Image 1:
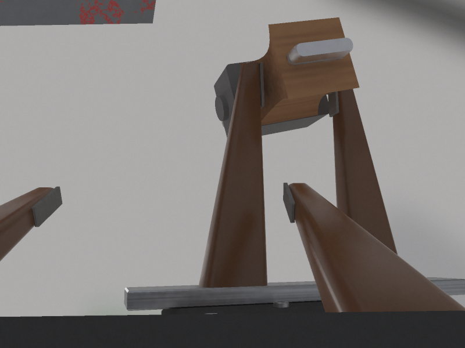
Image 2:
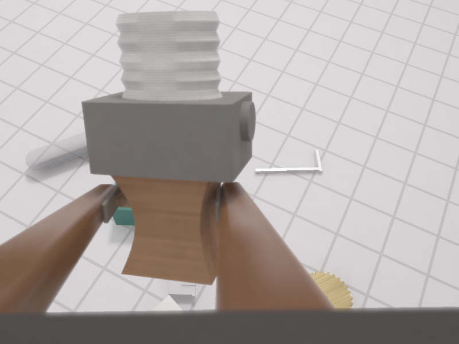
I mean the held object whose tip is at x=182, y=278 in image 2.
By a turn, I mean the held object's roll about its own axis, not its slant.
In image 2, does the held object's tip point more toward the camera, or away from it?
Away
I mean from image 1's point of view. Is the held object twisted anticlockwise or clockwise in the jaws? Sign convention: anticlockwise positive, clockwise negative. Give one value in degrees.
14
